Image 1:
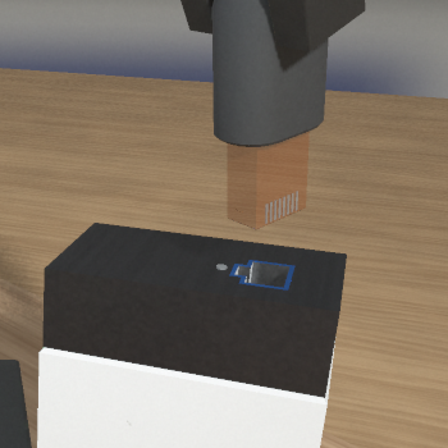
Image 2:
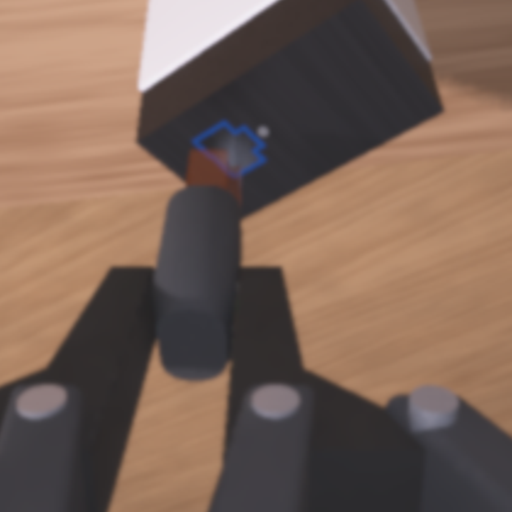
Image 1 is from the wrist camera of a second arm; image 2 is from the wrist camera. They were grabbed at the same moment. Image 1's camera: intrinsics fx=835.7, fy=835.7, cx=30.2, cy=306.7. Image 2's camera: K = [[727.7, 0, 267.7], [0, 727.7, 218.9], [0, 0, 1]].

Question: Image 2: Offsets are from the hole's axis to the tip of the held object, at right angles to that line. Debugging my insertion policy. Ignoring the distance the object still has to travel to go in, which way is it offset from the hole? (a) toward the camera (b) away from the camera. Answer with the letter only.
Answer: a

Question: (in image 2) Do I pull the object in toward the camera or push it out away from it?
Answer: Push it out away from the camera, 5.8 mm.

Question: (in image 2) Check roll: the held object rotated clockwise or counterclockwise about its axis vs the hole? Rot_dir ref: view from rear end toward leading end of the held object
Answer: Clockwise

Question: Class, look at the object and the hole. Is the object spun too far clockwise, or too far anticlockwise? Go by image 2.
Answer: clockwise

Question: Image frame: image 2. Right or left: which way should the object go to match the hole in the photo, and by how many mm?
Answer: Right, 3.5 mm

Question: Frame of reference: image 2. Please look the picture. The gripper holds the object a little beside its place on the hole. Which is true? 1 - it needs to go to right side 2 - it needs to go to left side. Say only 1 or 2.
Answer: 1

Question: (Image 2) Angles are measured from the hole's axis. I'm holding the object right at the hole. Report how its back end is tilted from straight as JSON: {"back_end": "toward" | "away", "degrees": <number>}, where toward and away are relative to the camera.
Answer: {"back_end": "toward", "degrees": 10}

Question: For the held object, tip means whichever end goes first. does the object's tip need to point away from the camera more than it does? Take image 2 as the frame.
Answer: no

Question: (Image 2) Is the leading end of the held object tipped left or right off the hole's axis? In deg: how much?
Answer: 3 degrees right

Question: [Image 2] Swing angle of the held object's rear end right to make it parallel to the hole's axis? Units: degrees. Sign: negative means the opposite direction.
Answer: +3
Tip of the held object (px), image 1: (266, 214)
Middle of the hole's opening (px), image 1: (267, 274)
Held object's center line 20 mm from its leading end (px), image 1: (269, 98)
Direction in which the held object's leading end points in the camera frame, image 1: [0.12, 0.86, 0.50]
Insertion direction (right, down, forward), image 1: [-0.01, 0.92, 0.39]
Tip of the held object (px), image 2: (211, 176)
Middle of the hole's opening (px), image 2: (229, 150)
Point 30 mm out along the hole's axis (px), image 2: (230, 270)
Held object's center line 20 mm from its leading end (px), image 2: (203, 247)
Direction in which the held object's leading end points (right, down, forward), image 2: [0.00, -0.61, 0.79]
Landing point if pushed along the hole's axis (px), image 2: (212, 128)
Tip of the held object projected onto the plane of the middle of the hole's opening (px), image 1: (257, 285)
